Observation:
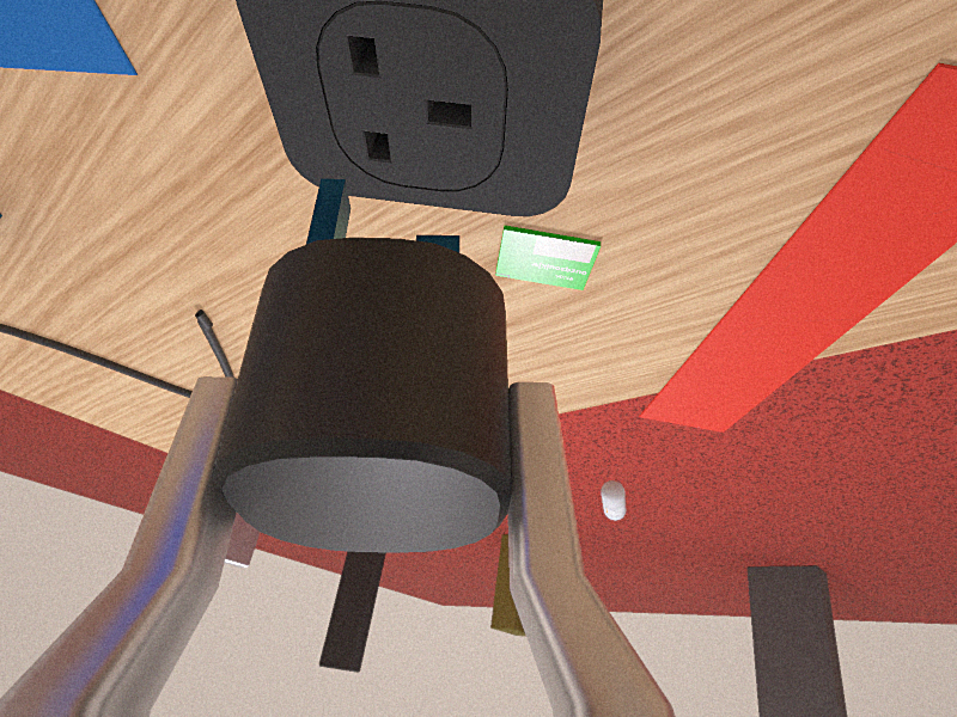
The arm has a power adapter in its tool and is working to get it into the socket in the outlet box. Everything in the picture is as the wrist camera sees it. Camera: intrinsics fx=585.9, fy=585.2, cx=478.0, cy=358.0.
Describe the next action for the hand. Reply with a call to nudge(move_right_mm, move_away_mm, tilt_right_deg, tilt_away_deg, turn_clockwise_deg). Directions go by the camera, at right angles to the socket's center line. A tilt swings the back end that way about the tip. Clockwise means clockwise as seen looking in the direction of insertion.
nudge(-4.1, -0.5, -7, 6, 0)
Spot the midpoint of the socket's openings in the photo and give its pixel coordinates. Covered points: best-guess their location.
(414, 110)
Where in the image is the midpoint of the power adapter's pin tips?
(398, 240)
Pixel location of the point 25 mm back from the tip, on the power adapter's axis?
(386, 350)
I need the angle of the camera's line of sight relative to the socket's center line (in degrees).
39°
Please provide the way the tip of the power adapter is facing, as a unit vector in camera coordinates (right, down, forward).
[0.00, -0.83, 0.56]
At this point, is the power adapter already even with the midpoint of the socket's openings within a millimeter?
no
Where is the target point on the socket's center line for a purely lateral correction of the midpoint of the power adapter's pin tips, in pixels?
(377, 231)
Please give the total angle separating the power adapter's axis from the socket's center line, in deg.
9°
